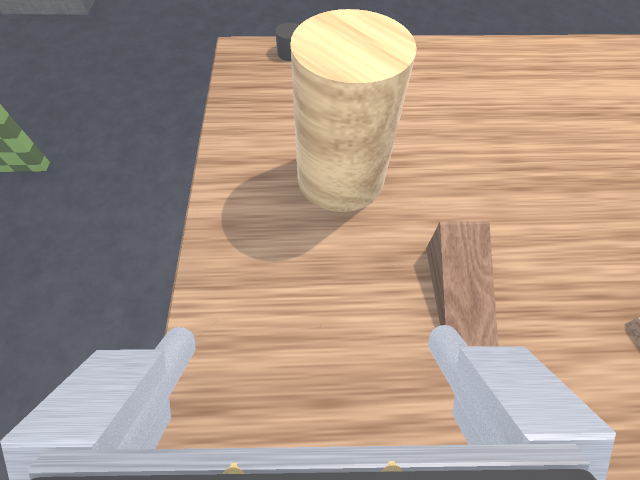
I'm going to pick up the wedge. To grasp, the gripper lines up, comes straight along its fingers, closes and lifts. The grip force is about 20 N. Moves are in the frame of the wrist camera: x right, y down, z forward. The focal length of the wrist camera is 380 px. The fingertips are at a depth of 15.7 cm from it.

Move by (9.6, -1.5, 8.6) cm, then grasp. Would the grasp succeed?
Yes.

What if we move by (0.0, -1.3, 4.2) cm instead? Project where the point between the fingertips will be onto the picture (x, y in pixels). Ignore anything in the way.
(314, 294)

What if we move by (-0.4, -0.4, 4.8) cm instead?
(306, 309)
